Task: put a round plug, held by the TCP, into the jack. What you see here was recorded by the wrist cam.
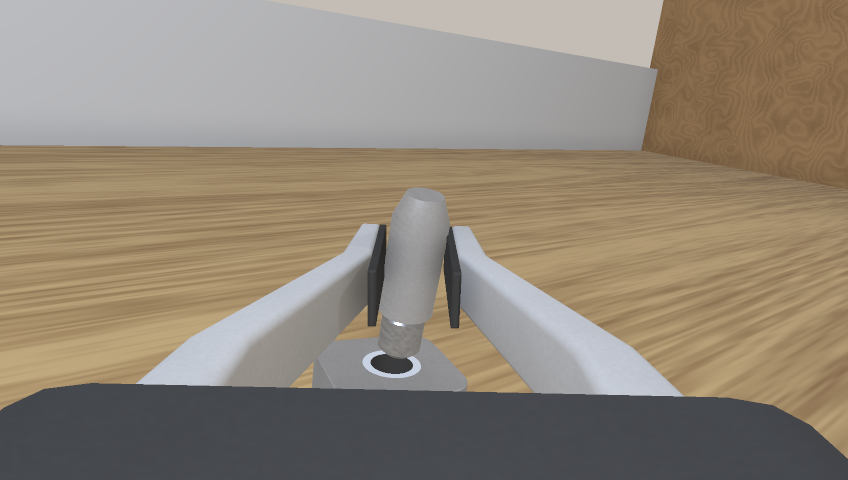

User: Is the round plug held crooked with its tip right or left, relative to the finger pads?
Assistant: Left
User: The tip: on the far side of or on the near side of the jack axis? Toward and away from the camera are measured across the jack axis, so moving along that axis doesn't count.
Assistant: Near side
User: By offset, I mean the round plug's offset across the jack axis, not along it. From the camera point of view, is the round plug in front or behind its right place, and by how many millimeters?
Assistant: In front, 7.2 mm
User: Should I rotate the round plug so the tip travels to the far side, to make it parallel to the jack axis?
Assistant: No
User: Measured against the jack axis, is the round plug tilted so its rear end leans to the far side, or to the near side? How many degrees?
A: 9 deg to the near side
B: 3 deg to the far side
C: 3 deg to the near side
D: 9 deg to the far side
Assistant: A
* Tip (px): (398, 349)
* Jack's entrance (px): (391, 363)
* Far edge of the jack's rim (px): (392, 354)
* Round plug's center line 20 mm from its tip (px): (408, 290)
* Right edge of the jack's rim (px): (413, 365)
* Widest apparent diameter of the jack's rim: 43 px
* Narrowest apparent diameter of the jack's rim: 20 px
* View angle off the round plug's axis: 56 deg
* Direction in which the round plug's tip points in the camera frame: [-0.16, 0.90, 0.40]
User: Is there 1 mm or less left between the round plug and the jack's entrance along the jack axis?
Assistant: No
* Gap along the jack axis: 8.3 mm
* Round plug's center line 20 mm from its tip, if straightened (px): (405, 286)
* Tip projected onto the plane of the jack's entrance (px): (395, 375)
